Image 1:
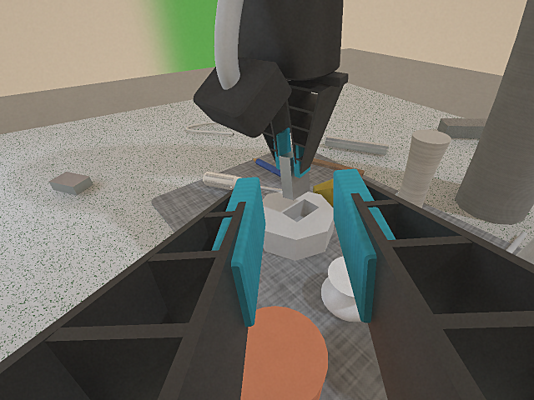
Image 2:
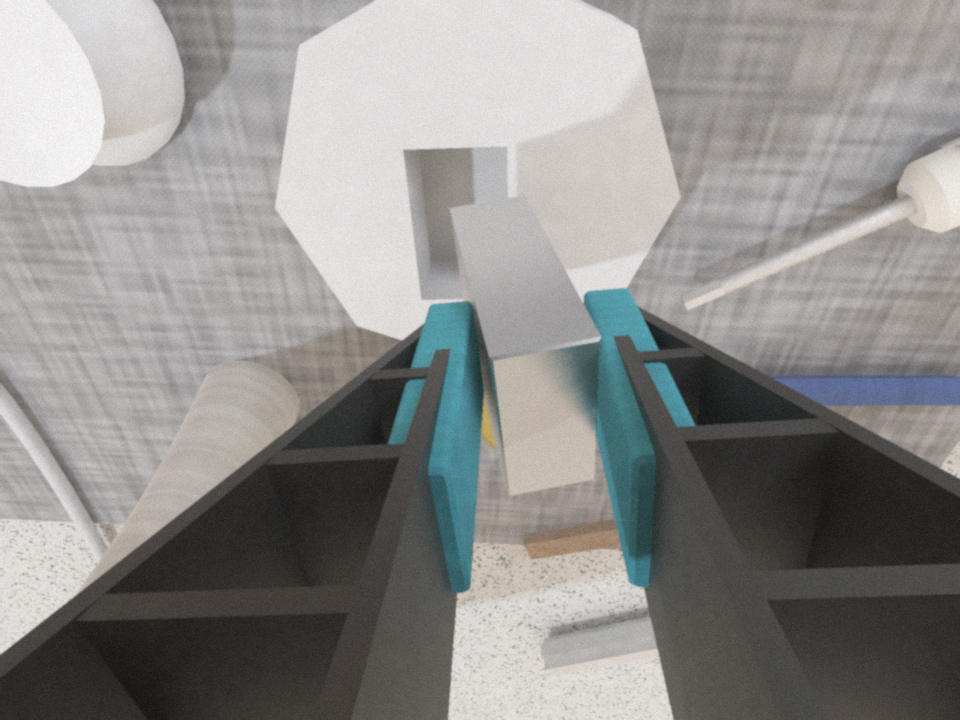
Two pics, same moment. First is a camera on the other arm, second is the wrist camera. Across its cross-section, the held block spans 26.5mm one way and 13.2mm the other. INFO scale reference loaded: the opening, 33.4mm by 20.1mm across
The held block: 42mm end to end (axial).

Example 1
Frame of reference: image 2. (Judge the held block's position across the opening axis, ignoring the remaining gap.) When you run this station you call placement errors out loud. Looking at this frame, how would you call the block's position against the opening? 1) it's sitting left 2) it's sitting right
2

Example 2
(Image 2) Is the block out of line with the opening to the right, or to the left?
right

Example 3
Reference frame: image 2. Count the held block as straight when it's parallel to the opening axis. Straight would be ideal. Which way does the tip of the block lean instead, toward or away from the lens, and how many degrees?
Toward the lens, 1.9°

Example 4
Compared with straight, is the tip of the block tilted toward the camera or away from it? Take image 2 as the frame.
The tip is tilted 1.9° toward the camera.

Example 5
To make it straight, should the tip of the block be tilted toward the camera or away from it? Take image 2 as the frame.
The tip should be tilted 1.9° away from the camera.

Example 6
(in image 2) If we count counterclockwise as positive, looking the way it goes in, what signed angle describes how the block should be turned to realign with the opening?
-4.1°

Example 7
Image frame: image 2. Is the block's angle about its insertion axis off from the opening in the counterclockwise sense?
Yes.

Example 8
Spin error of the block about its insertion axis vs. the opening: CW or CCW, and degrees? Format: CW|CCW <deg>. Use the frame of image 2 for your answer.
CCW 4.1

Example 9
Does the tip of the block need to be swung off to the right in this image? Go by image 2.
Yes.

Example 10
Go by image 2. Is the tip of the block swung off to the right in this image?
No.

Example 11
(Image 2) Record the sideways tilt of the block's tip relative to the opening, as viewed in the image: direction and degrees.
Left, 11.4°
